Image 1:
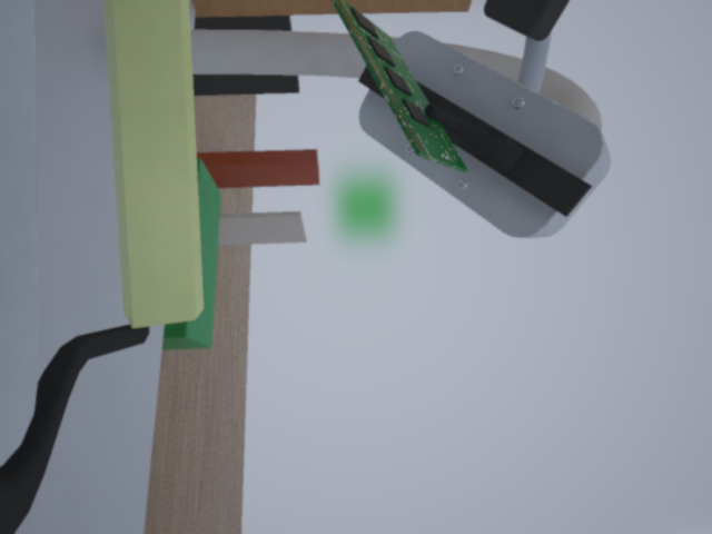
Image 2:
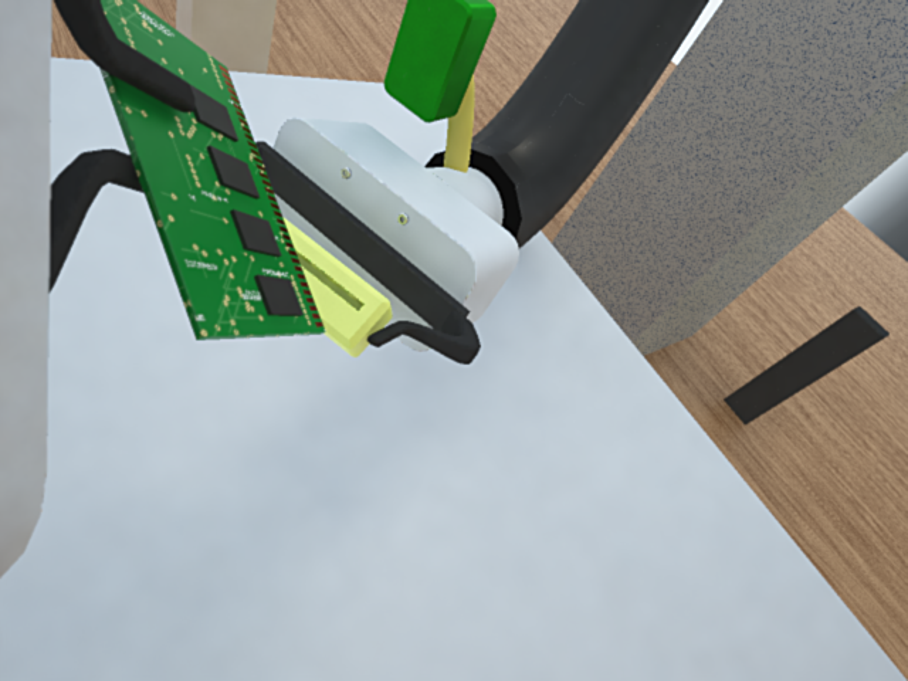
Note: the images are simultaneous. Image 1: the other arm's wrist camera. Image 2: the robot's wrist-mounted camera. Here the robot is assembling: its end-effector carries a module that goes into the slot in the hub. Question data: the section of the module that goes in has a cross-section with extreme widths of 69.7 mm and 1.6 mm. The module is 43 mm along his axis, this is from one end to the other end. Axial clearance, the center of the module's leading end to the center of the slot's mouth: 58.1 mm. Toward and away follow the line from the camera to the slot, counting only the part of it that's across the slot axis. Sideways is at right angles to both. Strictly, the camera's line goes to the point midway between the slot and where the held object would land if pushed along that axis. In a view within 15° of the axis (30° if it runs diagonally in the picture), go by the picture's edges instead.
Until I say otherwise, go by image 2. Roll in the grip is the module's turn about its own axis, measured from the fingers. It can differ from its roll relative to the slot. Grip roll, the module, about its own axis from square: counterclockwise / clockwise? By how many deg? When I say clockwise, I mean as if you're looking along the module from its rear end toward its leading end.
counterclockwise, 23.4 deg
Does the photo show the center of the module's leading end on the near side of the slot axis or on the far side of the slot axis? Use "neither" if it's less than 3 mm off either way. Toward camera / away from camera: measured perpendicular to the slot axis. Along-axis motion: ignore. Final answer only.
near side
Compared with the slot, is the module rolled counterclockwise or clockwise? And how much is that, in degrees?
clockwise, 31.0 deg
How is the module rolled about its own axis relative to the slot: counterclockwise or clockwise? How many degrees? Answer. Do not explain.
clockwise, 31.0 deg
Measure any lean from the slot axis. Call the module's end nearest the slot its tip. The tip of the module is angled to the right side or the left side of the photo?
It is angled to the right side.
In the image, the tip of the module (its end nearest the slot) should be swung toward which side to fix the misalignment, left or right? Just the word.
left
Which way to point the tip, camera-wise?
Toward the camera.
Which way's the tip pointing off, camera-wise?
Away from the camera.
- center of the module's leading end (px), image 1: (369, 66)
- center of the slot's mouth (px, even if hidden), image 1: (187, 97)
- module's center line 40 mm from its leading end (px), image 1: (422, 99)
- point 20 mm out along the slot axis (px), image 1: (263, 108)
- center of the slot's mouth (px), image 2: (284, 246)
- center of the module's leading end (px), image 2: (273, 198)
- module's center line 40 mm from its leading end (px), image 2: (143, 144)
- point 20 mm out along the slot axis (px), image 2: (267, 220)
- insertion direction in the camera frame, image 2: [-0.03, 0.26, 0.96]
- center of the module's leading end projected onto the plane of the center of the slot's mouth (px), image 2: (320, 282)
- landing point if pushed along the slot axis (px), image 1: (181, 22)
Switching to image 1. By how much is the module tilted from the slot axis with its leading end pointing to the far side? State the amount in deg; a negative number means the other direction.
-19.9
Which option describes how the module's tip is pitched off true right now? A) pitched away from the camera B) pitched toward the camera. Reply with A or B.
B
